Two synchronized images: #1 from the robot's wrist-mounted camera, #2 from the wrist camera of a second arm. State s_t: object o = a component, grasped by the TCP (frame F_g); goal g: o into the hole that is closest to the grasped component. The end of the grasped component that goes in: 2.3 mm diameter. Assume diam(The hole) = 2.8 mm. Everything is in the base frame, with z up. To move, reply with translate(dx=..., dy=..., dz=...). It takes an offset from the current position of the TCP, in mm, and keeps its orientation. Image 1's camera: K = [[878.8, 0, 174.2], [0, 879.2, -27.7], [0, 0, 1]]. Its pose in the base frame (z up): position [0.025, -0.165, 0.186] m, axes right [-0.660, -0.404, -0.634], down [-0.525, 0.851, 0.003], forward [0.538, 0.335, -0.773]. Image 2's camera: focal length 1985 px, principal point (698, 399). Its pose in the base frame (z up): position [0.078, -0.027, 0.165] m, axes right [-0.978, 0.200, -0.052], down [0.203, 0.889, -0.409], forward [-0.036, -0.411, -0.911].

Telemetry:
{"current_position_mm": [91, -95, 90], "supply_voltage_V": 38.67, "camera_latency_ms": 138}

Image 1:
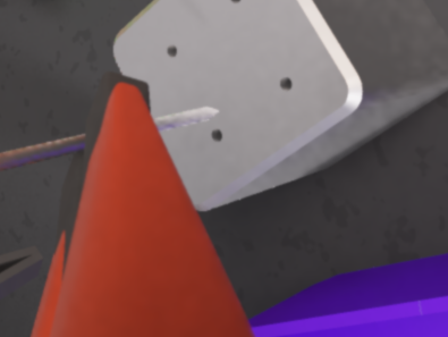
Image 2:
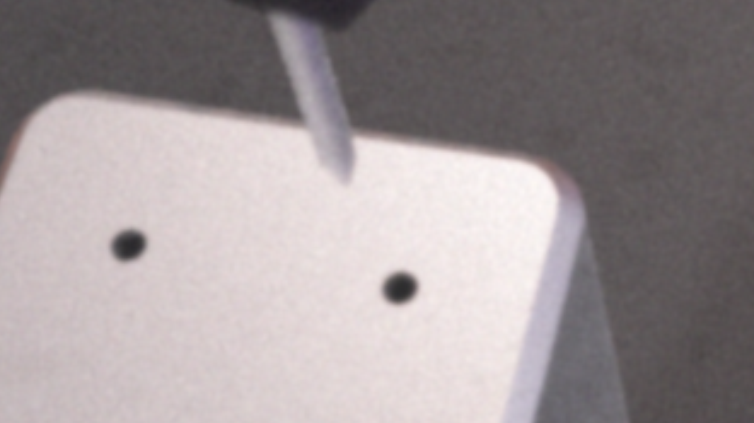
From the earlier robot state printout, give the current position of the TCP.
[91, -95, 90]
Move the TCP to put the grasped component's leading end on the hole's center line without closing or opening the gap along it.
translate(dx=0, dy=-3, dz=0)
